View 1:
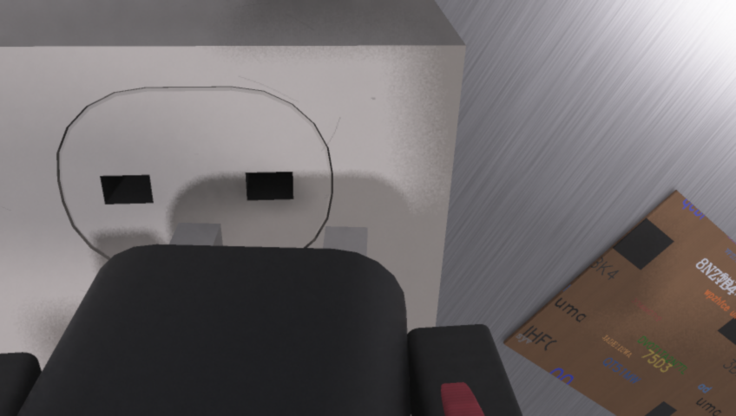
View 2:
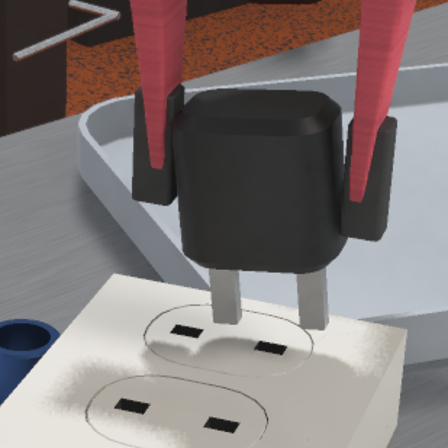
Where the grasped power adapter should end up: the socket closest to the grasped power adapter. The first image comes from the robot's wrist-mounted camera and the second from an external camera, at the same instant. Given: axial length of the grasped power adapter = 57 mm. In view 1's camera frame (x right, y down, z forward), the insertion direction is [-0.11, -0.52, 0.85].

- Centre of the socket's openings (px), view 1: (199, 187)
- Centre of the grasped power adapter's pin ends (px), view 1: (274, 234)
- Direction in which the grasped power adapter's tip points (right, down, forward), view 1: [0.02, -0.52, 0.85]
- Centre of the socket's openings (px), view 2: (228, 339)
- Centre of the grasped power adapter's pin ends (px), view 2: (270, 324)
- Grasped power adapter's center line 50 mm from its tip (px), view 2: (257, 132)
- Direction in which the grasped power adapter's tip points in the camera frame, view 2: [0.09, 0.89, 0.44]
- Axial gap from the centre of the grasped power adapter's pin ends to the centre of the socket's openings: 8.5 mm
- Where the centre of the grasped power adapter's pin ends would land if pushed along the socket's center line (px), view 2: (268, 354)
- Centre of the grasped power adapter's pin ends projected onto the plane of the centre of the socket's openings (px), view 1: (274, 205)
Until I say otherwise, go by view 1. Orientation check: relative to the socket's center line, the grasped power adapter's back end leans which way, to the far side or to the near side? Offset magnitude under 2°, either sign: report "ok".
ok
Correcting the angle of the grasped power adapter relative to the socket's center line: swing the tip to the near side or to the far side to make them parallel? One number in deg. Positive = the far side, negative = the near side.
1
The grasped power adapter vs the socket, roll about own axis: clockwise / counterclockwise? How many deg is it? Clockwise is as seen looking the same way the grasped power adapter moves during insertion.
Counterclockwise, 1°
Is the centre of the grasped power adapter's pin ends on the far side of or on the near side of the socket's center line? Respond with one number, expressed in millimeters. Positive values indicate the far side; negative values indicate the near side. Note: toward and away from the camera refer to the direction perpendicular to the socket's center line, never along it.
2.1
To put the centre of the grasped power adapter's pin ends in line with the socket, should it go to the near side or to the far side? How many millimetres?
Near side, 2.1 mm
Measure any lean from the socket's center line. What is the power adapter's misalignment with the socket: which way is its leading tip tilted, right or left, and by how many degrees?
Right, 7 degrees
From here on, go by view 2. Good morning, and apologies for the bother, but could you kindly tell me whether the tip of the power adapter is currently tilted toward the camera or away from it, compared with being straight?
Toward
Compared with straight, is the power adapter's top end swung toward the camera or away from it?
The top end is swung away from the camera.
